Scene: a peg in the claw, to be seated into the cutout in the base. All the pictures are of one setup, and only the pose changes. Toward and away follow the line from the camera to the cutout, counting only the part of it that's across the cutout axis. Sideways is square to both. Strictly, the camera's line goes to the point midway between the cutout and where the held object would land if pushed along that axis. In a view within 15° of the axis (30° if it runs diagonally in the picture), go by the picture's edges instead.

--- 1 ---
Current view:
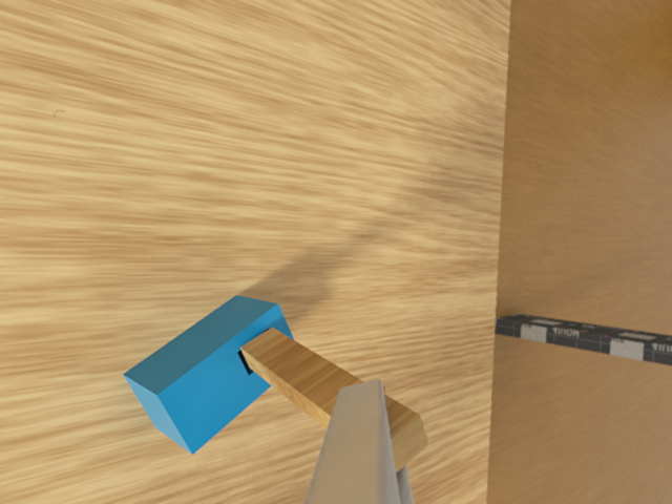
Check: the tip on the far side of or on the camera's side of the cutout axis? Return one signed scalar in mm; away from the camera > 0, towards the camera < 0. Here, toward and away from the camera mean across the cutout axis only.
-1.0
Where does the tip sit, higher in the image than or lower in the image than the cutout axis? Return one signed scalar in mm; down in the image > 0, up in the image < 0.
-1.8
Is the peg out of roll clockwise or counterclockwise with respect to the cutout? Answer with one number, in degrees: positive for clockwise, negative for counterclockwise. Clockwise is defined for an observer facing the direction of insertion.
1.5
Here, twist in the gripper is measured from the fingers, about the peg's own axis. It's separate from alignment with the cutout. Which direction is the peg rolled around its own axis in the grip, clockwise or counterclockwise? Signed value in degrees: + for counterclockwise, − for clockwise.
0.0
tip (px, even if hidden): [260, 346]
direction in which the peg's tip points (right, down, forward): [-0.54, -0.13, 0.83]

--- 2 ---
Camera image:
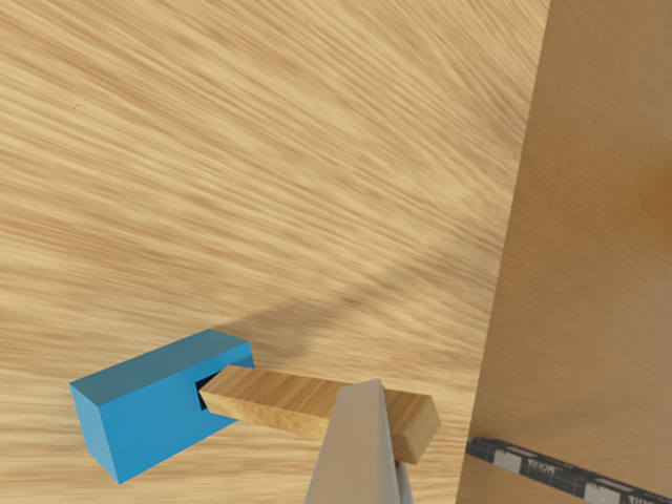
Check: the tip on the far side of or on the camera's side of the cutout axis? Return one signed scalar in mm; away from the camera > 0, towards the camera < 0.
-0.6
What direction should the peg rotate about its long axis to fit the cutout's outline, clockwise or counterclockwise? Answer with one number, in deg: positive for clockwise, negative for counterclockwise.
13.5
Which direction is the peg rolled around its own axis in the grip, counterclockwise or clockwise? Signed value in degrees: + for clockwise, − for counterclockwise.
0.1
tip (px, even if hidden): [218, 387]
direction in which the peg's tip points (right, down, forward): [-0.75, 0.05, 0.66]

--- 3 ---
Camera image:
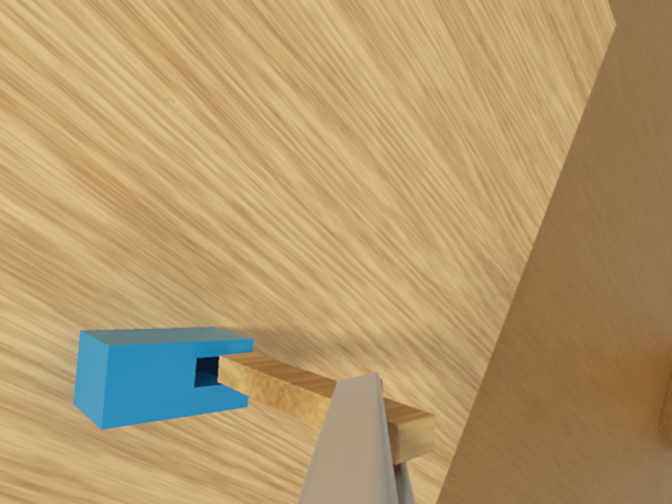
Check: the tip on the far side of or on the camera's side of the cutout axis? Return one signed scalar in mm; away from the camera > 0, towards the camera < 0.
1.9
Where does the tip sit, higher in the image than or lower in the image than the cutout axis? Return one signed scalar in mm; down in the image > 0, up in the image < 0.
-4.4
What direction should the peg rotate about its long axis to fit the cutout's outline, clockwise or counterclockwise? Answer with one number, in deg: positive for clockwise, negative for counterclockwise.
1.8
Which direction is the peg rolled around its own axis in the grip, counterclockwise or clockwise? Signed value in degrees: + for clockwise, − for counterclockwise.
30.3
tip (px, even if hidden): [235, 366]
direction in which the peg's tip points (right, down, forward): [-0.67, -0.05, 0.74]

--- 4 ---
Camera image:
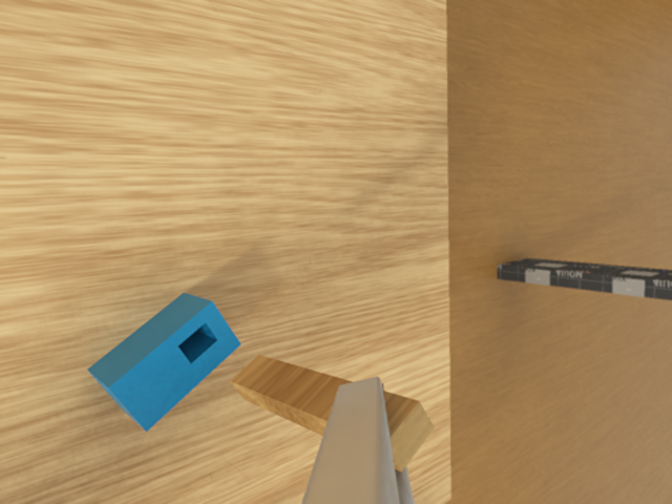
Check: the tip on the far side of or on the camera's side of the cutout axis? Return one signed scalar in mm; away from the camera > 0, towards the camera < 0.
-1.3
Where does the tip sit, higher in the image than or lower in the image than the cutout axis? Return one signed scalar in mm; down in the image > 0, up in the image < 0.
3.2
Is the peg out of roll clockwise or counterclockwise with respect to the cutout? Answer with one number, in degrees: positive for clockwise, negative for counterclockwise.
1.2
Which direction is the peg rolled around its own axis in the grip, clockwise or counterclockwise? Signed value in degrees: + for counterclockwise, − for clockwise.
7.2
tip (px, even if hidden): [250, 376]
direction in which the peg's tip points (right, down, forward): [-0.60, 0.02, 0.80]

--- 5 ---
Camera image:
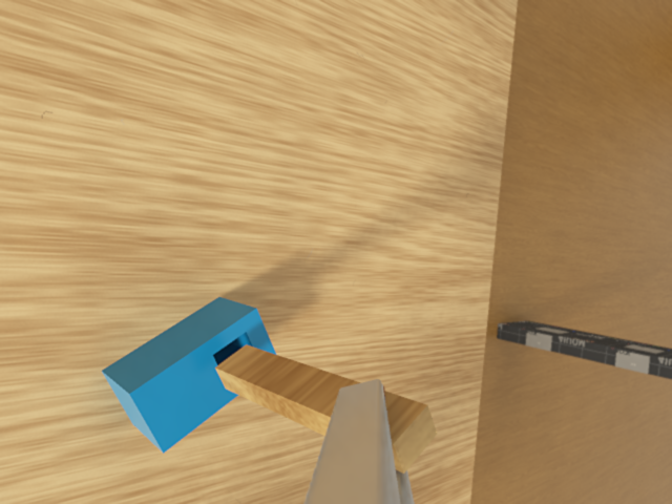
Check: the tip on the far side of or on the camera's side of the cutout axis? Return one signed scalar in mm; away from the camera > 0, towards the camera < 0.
-4.4
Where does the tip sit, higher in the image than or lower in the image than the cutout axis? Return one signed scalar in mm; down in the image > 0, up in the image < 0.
3.7
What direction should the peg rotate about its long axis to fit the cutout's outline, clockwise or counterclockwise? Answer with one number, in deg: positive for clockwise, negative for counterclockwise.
0.0
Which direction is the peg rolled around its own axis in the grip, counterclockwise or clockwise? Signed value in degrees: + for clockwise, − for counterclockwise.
0.0
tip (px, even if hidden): [235, 366]
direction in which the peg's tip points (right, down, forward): [-0.67, -0.05, 0.74]

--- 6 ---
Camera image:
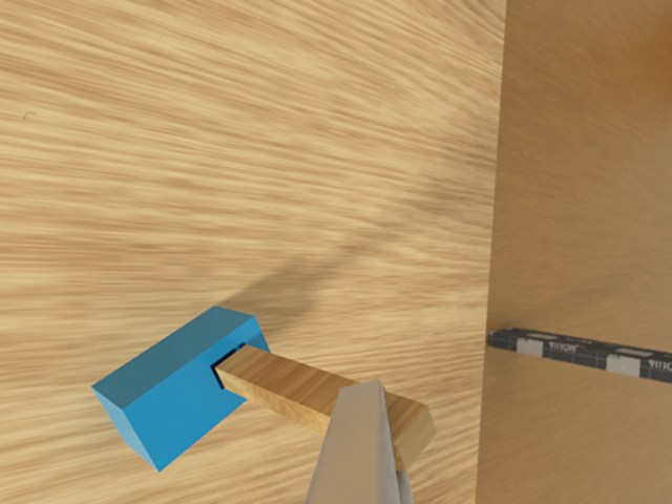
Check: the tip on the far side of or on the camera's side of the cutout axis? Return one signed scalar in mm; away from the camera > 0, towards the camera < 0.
0.0
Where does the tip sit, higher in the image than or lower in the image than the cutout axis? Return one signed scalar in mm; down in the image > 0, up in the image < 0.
0.0
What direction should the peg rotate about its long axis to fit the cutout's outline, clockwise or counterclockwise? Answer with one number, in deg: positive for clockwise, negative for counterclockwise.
0.0
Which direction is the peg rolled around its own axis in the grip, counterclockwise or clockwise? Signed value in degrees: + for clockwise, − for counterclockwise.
0.0
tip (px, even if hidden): [235, 366]
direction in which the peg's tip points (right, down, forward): [-0.67, -0.05, 0.74]

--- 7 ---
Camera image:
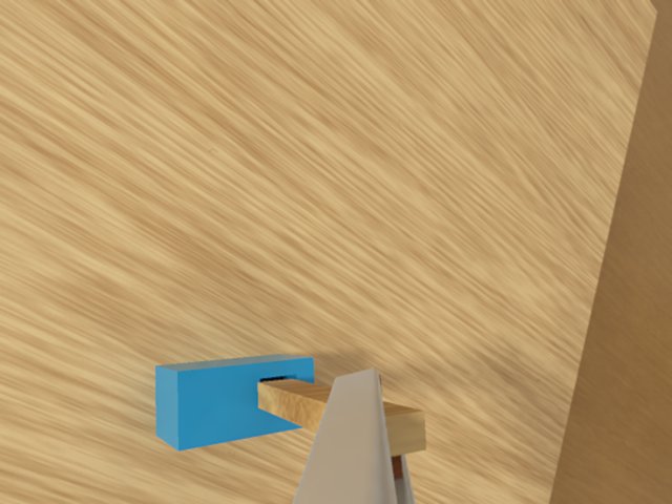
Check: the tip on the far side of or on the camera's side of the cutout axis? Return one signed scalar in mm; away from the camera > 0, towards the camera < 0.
-2.0
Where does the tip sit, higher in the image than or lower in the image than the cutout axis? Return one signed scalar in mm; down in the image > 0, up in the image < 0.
1.1
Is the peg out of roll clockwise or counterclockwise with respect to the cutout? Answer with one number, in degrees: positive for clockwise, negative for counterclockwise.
0.6
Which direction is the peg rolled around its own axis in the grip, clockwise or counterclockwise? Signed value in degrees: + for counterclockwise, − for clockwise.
-28.6
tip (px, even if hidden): [275, 392]
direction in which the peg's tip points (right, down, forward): [-0.47, 0.12, 0.88]

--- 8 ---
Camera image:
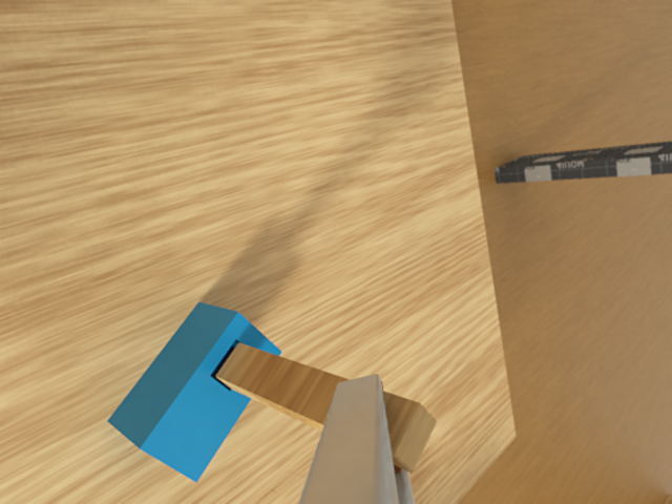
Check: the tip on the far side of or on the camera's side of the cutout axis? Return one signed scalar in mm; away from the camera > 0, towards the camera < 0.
-0.2
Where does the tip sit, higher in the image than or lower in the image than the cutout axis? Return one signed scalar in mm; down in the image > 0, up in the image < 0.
-0.1
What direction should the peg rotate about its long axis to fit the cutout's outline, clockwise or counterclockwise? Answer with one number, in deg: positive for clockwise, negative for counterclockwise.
0.0
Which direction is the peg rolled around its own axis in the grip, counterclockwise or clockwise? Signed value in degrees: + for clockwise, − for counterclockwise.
-21.6
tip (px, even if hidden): [235, 365]
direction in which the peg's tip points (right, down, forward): [-0.67, -0.05, 0.74]
